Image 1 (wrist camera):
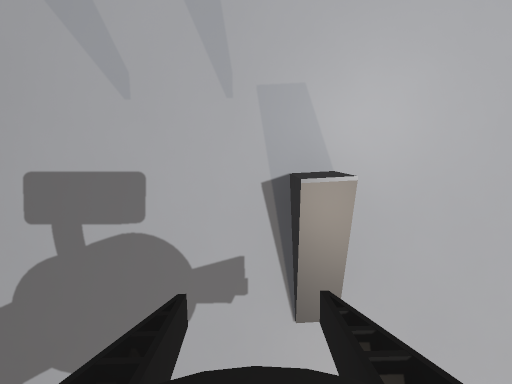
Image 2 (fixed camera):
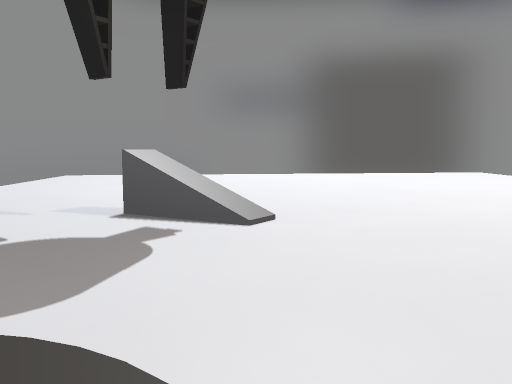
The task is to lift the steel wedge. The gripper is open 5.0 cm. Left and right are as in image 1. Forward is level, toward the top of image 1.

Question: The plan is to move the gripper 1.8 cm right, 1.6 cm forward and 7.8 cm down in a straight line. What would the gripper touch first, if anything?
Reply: The steel wedge
